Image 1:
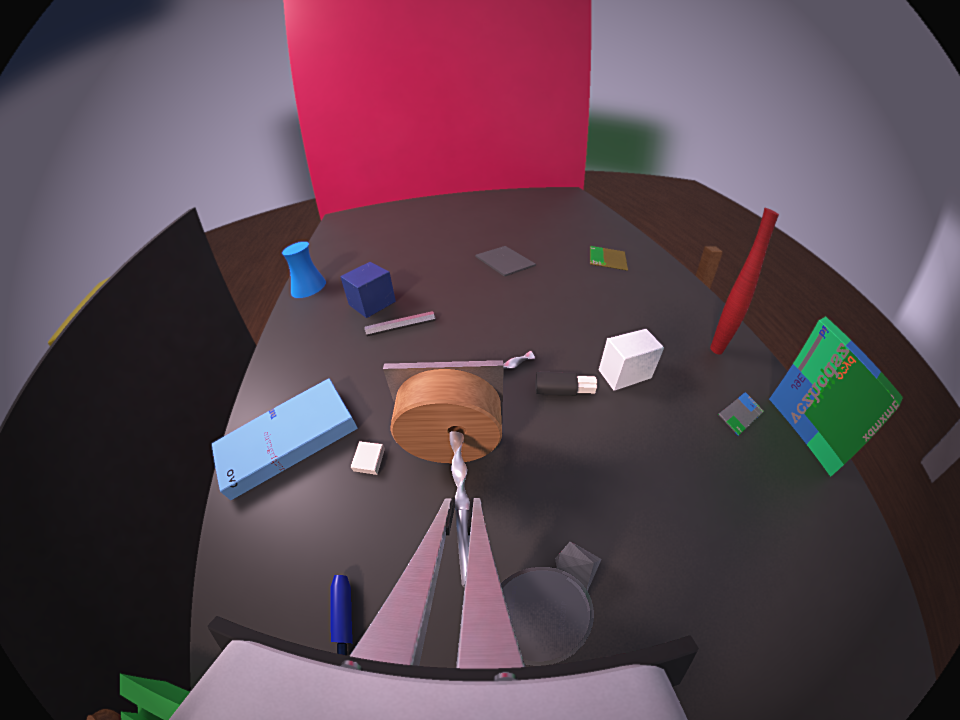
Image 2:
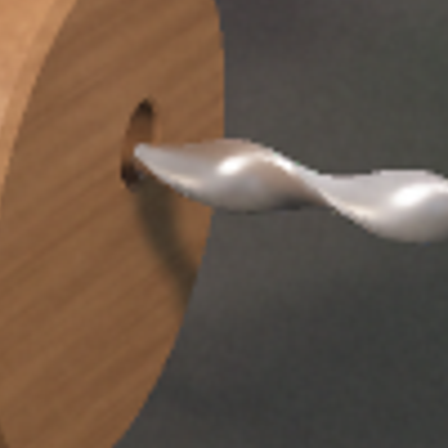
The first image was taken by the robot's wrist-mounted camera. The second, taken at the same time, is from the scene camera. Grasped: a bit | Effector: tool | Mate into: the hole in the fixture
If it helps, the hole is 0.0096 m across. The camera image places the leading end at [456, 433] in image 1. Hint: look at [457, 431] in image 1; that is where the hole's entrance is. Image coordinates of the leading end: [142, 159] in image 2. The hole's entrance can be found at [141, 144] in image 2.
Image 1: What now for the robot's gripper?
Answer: Tilt the bit's tail end 6° left, pivoting on its leading end. Shift the bit 1.6 mm toward the camera. Then guide it straight in.

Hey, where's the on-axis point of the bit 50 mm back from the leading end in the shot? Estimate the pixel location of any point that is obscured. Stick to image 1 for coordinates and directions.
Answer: [464, 517]

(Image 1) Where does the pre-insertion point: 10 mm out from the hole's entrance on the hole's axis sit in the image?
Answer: [456, 446]

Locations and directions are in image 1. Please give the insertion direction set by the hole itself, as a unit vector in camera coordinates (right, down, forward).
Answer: [-0.01, -0.69, 0.72]

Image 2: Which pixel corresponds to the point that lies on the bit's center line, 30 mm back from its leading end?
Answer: [402, 205]

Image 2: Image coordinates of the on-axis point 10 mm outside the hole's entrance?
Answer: [223, 162]

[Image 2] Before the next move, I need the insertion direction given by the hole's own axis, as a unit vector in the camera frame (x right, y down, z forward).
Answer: [-0.90, -0.23, 0.37]

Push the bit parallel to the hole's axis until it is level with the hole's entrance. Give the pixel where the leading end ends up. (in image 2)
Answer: [138, 159]

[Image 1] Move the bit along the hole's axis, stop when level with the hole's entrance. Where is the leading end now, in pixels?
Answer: [456, 432]
